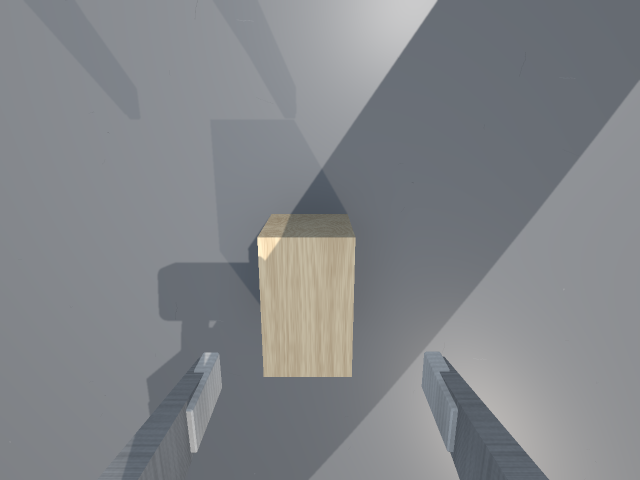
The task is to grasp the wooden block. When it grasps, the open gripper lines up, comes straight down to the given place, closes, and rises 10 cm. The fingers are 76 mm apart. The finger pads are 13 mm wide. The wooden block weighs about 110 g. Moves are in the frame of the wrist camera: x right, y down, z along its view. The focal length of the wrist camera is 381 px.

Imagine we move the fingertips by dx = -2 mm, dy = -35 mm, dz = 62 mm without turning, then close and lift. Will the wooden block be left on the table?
No.

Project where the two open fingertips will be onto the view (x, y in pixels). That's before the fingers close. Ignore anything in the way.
[247, 266] and [387, 265]

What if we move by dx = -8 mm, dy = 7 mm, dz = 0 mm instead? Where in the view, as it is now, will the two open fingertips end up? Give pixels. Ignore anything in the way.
[201, 387] and [402, 387]

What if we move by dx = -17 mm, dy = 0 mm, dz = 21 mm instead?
[194, 353] and [370, 353]

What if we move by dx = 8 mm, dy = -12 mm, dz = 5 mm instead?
[243, 335] and [438, 334]

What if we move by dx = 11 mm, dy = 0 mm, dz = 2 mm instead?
[249, 368] and [449, 368]
